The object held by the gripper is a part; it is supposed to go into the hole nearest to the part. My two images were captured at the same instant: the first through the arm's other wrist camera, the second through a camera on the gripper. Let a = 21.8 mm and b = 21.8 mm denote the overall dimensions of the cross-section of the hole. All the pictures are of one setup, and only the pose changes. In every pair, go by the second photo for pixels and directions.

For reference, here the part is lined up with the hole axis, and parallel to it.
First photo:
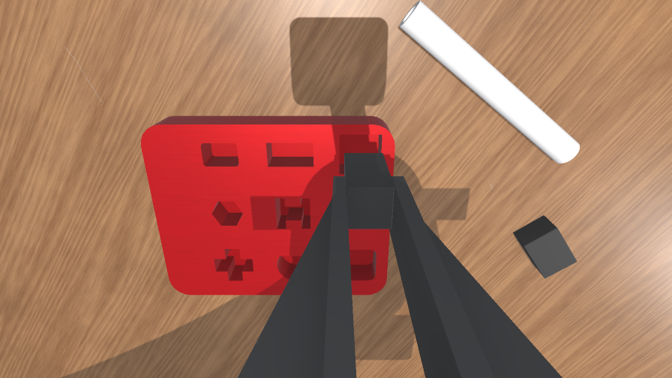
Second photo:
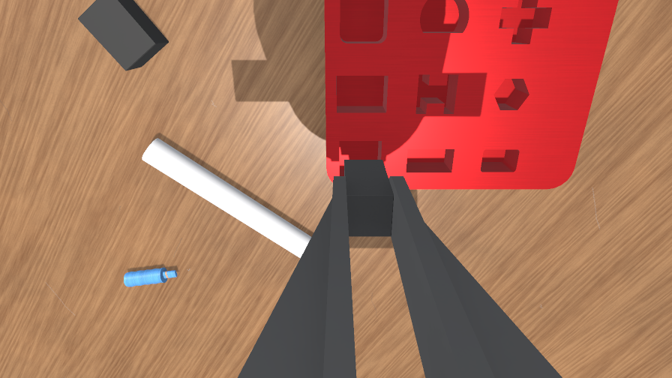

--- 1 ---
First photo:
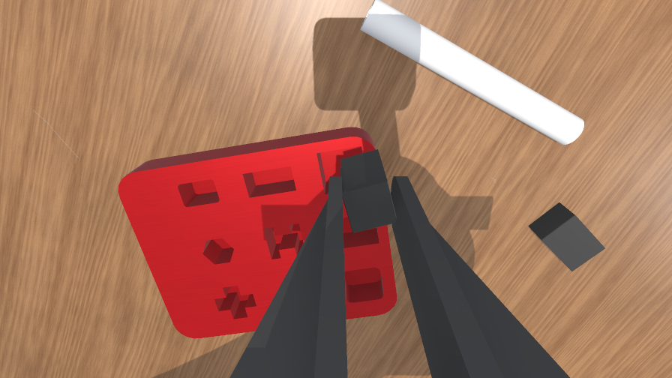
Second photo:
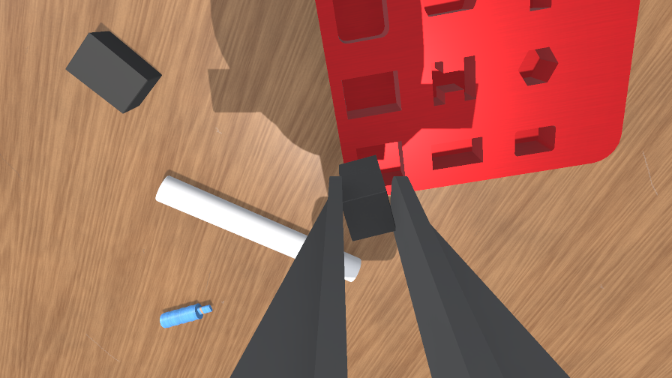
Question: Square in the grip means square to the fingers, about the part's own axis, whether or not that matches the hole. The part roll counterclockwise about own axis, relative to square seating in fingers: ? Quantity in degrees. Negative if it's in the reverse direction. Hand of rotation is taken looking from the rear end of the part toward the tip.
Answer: 16

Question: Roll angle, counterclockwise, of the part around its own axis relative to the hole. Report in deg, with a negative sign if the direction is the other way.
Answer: 6
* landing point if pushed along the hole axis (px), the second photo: [360, 170]
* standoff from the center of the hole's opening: 0.7 cm
